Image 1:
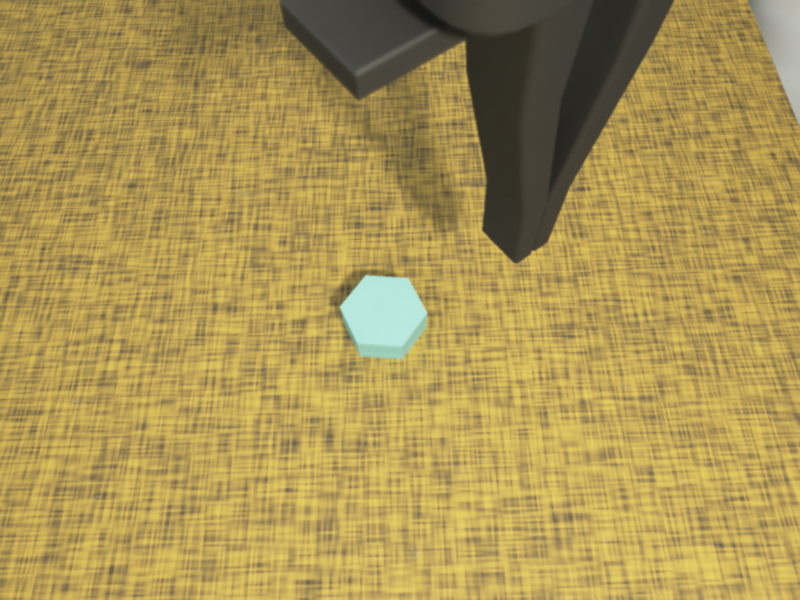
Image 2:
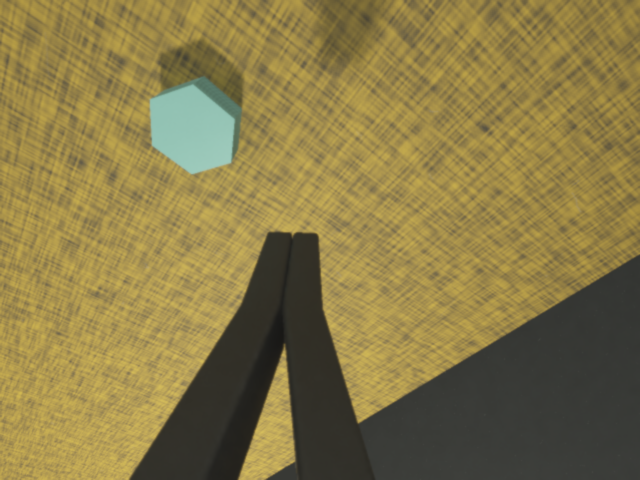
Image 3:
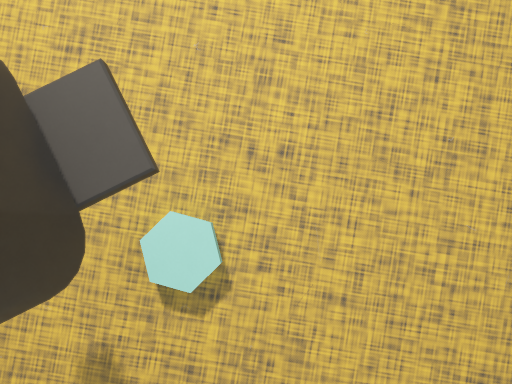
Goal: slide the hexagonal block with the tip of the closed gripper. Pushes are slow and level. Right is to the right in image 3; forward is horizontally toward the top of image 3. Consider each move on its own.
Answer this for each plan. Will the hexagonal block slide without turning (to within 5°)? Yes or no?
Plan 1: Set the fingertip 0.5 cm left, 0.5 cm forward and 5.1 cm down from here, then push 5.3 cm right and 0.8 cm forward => No
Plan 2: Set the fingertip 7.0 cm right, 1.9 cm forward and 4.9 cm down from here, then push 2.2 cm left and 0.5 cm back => No
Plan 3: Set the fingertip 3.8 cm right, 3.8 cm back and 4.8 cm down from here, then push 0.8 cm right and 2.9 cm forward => Yes
